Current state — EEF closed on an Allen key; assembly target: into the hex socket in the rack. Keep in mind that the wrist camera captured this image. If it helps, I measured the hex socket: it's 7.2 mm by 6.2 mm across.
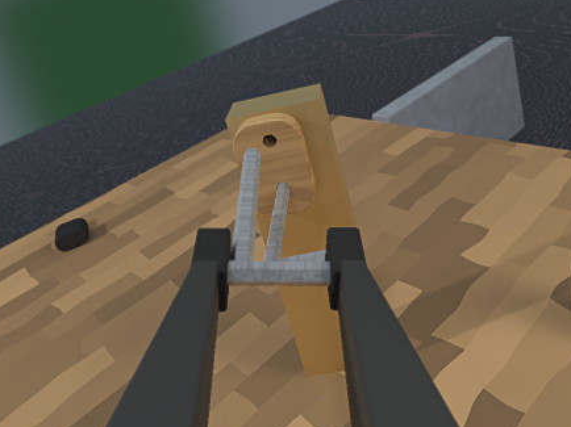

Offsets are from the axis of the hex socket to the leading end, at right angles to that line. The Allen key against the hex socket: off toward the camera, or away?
toward the camera

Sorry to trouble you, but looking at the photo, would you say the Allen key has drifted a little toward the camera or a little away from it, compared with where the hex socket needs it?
toward

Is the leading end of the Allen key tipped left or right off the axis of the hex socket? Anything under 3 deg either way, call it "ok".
Left

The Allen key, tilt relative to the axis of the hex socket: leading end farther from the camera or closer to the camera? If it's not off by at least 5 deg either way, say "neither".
neither
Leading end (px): (252, 154)
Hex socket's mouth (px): (269, 141)
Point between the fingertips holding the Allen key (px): (278, 246)
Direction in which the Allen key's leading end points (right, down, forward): [-0.04, -0.36, 0.93]
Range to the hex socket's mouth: 25.9 cm
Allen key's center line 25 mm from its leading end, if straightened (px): (242, 185)
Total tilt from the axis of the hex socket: 5 deg
